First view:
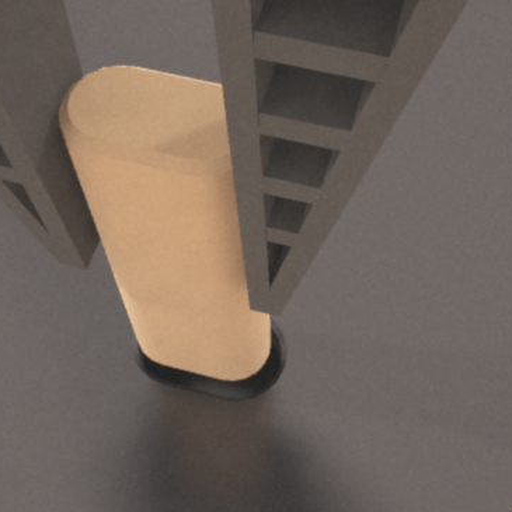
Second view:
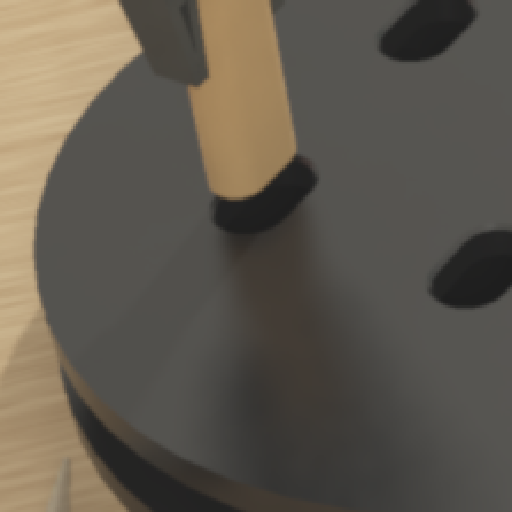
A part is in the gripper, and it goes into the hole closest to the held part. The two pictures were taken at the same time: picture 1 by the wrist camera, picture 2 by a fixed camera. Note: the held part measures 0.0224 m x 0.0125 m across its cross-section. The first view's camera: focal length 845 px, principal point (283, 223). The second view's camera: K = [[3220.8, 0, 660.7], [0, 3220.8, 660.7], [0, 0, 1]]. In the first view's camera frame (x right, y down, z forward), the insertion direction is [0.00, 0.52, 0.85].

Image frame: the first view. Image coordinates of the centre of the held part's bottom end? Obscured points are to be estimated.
(204, 340)

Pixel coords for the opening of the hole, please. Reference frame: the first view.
(209, 345)

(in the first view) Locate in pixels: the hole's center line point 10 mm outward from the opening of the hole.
(204, 321)

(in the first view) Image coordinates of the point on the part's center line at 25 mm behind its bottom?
(190, 268)

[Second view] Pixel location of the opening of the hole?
(264, 193)

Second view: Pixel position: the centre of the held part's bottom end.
(253, 169)

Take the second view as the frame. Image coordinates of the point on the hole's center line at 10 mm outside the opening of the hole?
(256, 155)

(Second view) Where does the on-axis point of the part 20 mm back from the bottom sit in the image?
(237, 91)

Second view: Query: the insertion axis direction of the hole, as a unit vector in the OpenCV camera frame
[0.06, 0.67, 0.74]

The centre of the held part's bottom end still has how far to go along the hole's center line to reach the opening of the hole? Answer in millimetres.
5.8 mm

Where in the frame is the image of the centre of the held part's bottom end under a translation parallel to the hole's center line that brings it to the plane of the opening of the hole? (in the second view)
(257, 191)

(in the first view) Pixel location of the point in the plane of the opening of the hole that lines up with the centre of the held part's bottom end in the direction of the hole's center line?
(206, 353)

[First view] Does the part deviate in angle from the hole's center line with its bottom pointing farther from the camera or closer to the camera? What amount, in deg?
0°

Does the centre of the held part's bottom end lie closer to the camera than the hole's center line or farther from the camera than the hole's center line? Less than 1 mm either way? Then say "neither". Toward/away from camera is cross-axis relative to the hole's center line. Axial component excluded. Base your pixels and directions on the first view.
Closer

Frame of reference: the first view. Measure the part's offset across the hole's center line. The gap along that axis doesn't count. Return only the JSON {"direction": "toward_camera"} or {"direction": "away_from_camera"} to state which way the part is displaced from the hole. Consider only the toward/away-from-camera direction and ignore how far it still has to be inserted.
{"direction": "toward_camera"}

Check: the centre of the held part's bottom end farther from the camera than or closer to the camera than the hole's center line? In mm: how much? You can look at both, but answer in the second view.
1.0 mm farther

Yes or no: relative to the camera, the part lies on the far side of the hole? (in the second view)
Yes

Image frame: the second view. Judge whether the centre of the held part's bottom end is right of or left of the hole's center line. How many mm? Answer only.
1.2 mm left

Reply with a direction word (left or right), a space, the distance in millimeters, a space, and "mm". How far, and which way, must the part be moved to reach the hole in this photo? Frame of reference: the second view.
right 1.2 mm
